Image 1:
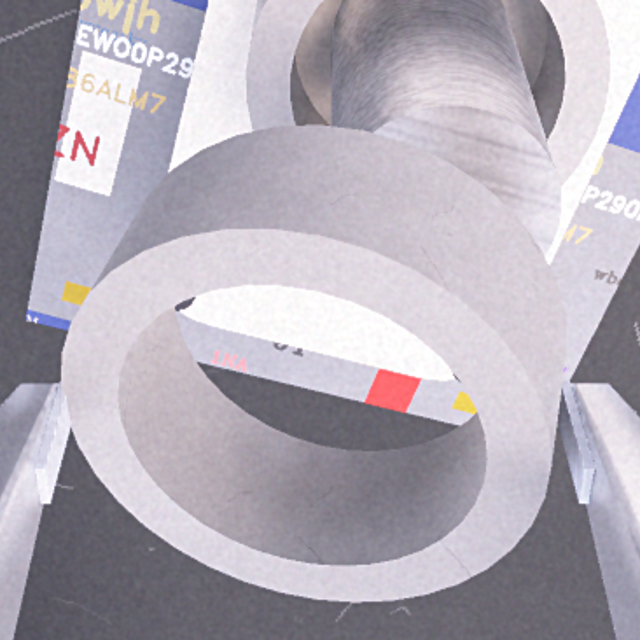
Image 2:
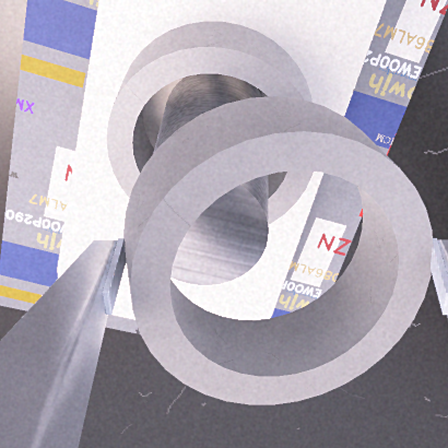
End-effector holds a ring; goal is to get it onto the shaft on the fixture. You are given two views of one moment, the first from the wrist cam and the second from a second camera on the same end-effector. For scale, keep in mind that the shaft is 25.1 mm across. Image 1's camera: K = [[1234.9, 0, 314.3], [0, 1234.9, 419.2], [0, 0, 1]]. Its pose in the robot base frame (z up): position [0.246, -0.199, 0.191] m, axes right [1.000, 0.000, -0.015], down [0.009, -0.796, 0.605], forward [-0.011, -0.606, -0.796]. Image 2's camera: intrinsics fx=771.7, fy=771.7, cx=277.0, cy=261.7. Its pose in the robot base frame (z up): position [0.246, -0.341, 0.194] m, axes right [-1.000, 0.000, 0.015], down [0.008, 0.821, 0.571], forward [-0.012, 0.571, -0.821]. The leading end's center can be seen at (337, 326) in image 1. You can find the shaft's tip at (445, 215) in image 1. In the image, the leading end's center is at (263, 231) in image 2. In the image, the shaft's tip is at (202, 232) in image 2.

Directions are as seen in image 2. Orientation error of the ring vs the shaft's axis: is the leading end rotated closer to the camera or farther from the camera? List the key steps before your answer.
Leading end at (263, 231)
10 mm back along its center line: (276, 258)
If it were straight, that would be at (263, 264)
The difference has a component of 6.2 px closer to the camera
At about 5.1 px/mm, that's 6.2 / 5.1 = 1.2 mm
Its back end leans asin(1.2 / 10) = 7° that way, so its leading end points farther from the camera
Final answer: farther

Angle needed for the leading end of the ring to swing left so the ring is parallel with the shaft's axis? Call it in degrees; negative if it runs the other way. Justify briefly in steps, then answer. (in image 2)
Leading end at (263, 231)
10 mm back along its center line: (276, 258)
If it were straight, that would be at (263, 264)
The difference has a component of 12.7 px right
At about 6.19 px/mm, that's 12.7 / 6.19 = 2.1 mm
Its back end leans asin(2.1 / 10) = 12° that way, so its leading end points left
Final answer: -12

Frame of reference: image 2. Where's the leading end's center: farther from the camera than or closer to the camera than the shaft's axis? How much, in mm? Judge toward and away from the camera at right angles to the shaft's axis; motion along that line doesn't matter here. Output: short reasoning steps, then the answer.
Image 2: leading end at (263, 231), shaft at (202, 232)
Image 1: leading end at (337, 326), shaft at (445, 215)
Let g be the gap along the axis, d the offset away from image 2's camera, and s the offset to the right in image 2
s ≈ 11.0 mm
In image 2 it looks -1.4 mm out along the axis: 0.54 g + 0.84 d - 0.06 s = -1.4
In image 1 it looks 9.6 mm out along the axis: 0.47 g - 0.85 d - 0.24 s = 9.6
Solving: g = 11.3 mm, d = -8.1 mm
Final answer: 8.1 mm closer

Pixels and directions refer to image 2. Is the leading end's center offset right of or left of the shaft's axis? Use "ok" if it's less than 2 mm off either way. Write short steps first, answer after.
Leading end at (263, 231), shaft at (202, 232)
Gap along the axis ≈ 11.2 mm
Pushed straight on, it lands at (263, 198)
Its miss has a component of 58.8 px right
Scale that way ≈ 5.36 px/mm
Offset = 58.8 / 5.36 = 11.0 mm
Final answer: right
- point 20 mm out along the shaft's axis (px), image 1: (460, 313)
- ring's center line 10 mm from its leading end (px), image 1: (315, 388)
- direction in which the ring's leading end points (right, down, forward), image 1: [0.23, -0.67, 0.71]
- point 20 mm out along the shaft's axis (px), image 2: (194, 296)
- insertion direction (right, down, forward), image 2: [-0.01, -0.57, 0.82]
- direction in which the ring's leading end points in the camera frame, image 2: [-0.23, -0.47, 0.85]
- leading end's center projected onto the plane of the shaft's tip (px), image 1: (337, 272)

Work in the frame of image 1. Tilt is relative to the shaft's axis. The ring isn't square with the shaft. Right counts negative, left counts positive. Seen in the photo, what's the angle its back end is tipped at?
13°

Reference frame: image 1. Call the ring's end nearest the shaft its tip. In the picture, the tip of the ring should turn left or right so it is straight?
left
